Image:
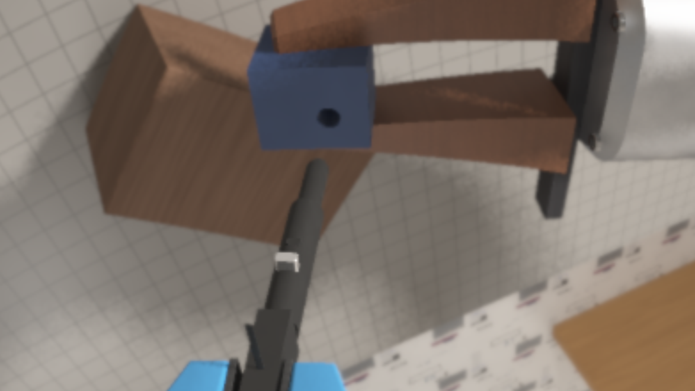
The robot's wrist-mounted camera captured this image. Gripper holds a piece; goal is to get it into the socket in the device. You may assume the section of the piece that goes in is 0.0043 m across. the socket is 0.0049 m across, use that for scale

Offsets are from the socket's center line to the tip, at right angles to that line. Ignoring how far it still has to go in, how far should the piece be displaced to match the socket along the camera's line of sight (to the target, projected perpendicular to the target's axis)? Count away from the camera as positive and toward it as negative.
+5.9 mm
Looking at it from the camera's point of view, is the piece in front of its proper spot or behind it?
front
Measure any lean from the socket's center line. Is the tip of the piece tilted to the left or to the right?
The tip is tilted to the right.
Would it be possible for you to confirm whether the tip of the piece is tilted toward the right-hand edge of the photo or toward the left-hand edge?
It is tilted toward the right-hand edge.
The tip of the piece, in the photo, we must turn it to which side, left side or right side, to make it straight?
left
